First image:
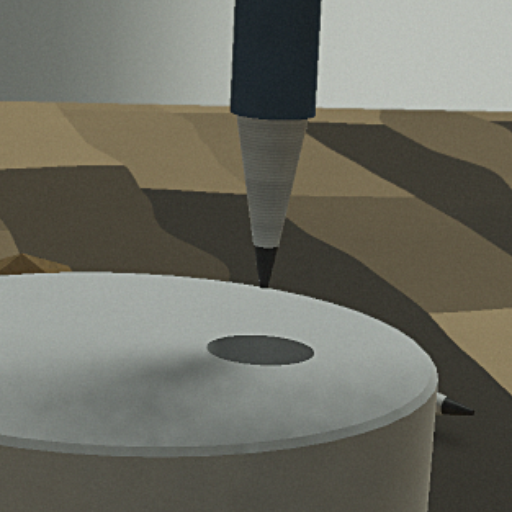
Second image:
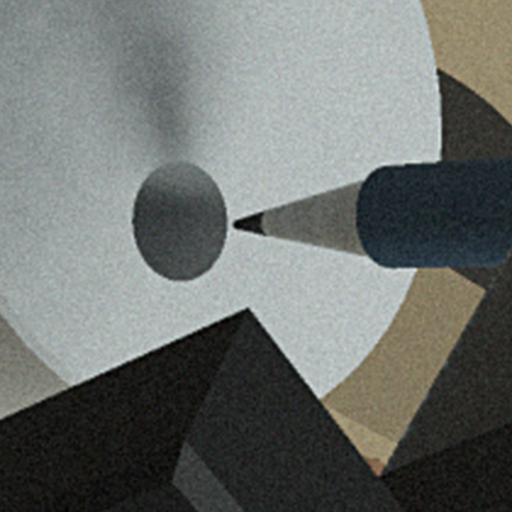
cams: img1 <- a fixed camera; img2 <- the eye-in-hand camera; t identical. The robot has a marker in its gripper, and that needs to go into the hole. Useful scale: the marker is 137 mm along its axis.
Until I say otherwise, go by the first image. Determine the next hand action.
It's lined up and straight, so guide it straight in.
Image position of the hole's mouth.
(260, 349)
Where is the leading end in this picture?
(264, 287)
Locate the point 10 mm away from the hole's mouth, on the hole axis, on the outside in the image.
(264, 287)
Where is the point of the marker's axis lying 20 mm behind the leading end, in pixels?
(270, 159)
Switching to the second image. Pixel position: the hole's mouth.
(181, 221)
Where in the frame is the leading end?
(235, 224)
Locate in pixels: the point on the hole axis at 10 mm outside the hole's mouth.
(232, 219)
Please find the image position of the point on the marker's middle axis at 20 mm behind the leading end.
(347, 219)
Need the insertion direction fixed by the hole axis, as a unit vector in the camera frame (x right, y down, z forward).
[-0.85, 0.04, 0.53]
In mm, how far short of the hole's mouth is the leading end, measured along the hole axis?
9.6 mm
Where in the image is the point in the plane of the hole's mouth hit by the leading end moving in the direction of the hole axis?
(187, 226)
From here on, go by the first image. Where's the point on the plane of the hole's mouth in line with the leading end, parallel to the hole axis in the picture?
(260, 347)
